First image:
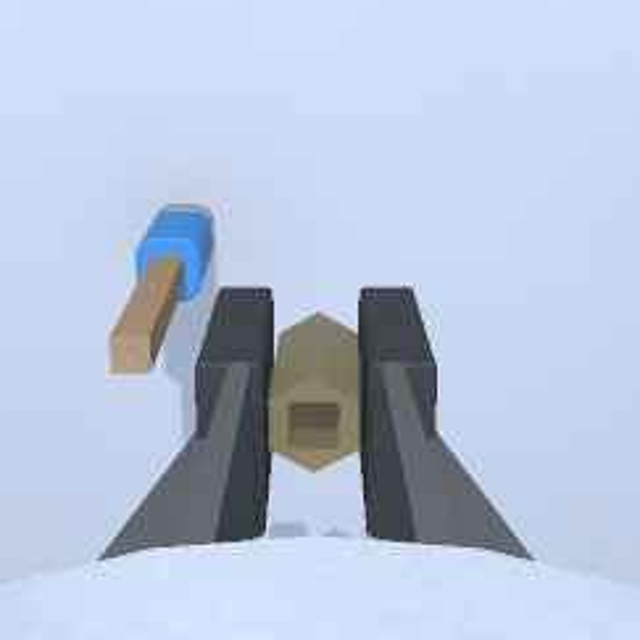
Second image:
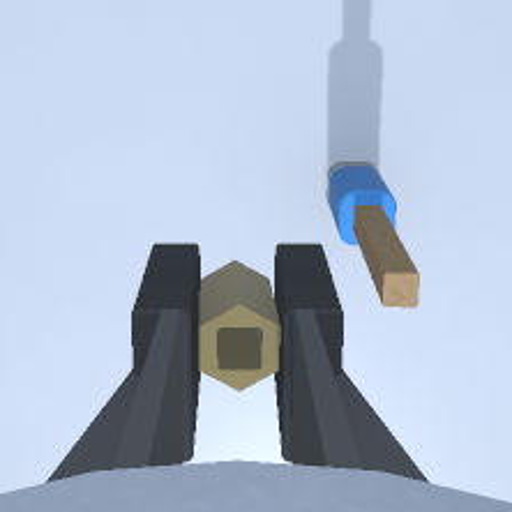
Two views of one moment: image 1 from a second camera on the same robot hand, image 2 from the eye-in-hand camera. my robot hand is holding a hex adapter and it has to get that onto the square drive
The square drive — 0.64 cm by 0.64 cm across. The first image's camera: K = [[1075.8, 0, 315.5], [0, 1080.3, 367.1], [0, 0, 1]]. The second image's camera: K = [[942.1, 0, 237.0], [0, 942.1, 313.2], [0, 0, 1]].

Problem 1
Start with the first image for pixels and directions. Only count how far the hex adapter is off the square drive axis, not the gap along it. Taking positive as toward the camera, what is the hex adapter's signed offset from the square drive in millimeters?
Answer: +7.1 mm
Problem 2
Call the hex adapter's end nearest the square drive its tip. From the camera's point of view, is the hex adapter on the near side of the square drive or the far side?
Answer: The near side.
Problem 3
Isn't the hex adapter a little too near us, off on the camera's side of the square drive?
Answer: Yes
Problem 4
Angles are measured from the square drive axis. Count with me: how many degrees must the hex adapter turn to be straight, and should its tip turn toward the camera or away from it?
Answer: 2 degrees, away from the camera.
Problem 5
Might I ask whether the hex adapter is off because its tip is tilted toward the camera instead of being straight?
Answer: Yes
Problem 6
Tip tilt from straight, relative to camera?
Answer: 2° toward the camera.
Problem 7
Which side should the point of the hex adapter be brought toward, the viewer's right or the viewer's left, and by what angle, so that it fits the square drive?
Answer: The viewer's left, 2°
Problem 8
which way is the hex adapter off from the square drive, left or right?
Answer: right
